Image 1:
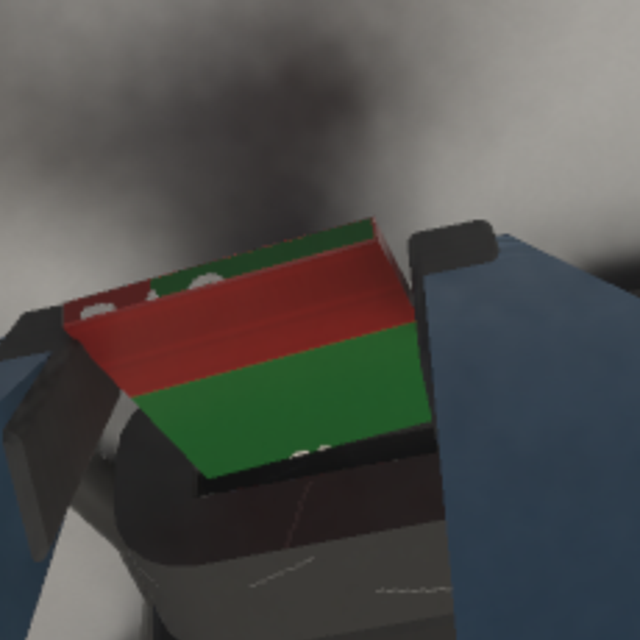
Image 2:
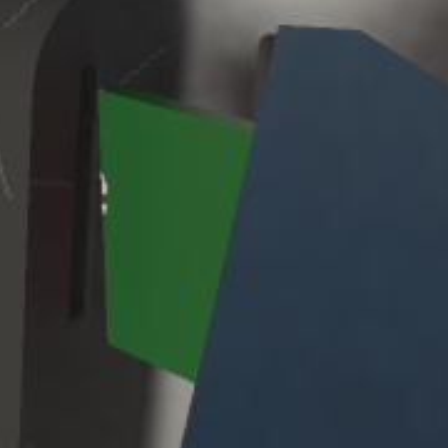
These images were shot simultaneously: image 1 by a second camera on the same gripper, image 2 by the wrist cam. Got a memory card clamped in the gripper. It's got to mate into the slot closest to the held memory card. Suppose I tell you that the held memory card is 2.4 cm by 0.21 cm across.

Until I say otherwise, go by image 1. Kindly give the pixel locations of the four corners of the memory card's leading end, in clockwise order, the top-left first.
[206, 457], [462, 390], [467, 412], [208, 479]
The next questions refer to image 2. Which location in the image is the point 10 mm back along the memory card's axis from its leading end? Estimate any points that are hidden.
[189, 245]
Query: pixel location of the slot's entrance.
[85, 197]
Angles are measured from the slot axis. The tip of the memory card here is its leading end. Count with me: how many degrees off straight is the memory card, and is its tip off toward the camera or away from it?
16 degrees, away from the camera.
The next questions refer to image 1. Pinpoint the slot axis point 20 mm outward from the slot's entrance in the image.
[282, 307]
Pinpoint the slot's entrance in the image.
[329, 456]
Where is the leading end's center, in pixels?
[334, 435]
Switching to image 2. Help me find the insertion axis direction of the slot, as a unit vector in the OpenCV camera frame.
[-0.85, -0.22, 0.48]
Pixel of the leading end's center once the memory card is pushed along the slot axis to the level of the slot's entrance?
[85, 207]
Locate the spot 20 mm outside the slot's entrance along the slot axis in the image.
[284, 261]
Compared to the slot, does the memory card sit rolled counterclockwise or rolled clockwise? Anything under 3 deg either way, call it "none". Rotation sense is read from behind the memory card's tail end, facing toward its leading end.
none
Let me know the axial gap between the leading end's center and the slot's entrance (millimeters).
2.7
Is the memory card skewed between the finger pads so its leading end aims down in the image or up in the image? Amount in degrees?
6 deg down
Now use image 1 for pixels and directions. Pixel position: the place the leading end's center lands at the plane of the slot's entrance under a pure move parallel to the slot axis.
[340, 454]
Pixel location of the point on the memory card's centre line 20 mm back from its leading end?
[266, 341]
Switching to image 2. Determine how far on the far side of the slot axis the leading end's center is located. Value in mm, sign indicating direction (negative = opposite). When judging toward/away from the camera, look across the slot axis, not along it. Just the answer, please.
0.5
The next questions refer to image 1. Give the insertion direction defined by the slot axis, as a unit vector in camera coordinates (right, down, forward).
[0.19, 0.76, 0.62]
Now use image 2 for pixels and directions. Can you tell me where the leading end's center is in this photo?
[110, 216]
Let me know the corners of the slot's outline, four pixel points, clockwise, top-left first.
[83, 71], [101, 64], [87, 312], [71, 324]
